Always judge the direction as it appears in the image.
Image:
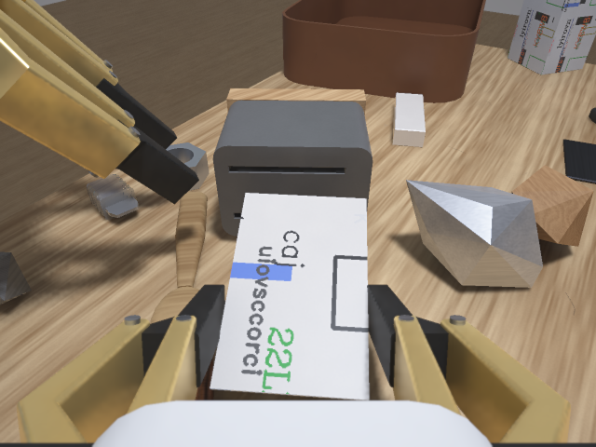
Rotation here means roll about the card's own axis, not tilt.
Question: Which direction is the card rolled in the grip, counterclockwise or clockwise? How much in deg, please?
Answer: 1° counterclockwise
